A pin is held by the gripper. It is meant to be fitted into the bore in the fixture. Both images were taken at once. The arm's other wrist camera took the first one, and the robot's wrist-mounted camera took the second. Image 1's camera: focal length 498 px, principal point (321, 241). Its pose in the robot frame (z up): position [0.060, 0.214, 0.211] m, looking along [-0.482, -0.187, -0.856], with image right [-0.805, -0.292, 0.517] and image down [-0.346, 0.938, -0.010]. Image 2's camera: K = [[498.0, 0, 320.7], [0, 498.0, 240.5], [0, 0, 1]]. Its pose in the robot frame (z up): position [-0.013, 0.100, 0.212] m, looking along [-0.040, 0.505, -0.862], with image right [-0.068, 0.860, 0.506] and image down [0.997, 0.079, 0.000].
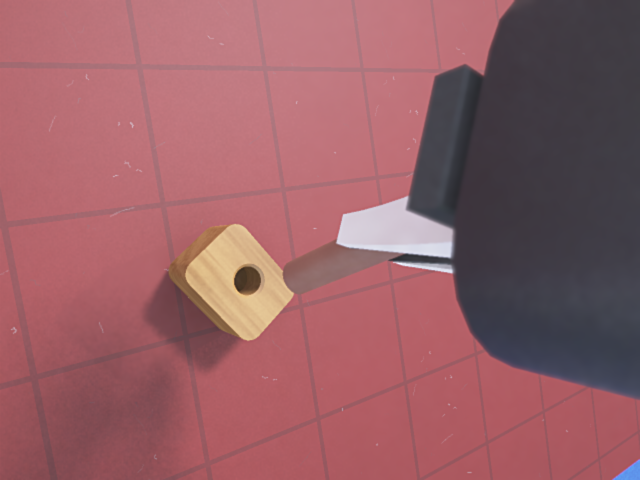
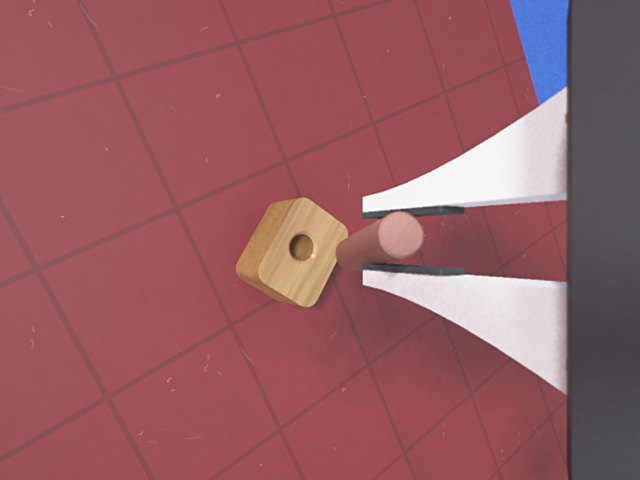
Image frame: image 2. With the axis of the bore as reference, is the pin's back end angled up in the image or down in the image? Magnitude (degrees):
Up, 6 deg
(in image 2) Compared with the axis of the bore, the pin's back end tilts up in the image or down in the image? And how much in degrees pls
Up, 6 deg
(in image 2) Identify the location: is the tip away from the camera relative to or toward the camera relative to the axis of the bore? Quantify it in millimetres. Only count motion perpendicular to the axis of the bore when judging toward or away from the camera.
Toward, 3 mm
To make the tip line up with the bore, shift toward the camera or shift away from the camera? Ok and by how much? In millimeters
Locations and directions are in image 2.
Away, 3 mm
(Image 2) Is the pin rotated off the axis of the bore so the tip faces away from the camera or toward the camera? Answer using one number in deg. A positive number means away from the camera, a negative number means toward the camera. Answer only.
21
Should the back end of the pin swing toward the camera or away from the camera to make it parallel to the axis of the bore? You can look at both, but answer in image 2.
Away
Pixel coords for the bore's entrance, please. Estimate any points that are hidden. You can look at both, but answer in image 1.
(248, 281)
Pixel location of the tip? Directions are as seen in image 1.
(295, 277)
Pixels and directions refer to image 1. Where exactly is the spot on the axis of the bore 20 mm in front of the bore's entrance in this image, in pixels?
(270, 284)
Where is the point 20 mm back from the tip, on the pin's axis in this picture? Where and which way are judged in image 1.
(336, 259)
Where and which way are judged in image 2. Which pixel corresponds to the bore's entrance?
(303, 247)
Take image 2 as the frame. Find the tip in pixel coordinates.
(351, 254)
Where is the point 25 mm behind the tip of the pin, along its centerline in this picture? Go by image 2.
(369, 247)
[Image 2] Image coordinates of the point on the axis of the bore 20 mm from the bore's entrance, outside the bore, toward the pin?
(327, 248)
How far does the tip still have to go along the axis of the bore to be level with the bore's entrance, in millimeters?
41 mm
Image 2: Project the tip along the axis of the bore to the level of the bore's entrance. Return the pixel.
(296, 251)
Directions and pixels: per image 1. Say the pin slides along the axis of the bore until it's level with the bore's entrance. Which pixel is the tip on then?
(246, 272)
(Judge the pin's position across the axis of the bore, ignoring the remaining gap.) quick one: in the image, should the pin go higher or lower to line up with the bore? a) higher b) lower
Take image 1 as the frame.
b
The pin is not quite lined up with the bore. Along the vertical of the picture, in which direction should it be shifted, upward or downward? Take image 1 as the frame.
Downward
